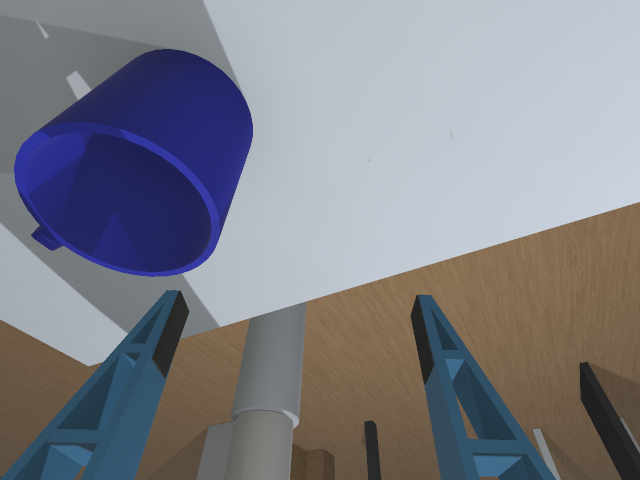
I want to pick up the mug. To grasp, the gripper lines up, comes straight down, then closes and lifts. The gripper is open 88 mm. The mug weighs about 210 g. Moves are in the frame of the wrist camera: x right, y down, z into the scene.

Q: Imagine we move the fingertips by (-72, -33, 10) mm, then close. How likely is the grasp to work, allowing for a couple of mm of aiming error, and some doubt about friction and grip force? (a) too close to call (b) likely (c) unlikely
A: a

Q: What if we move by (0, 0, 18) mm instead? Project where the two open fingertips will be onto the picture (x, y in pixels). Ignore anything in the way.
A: (200, 294) and (402, 297)

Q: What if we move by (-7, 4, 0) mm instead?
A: (167, 310) and (395, 314)
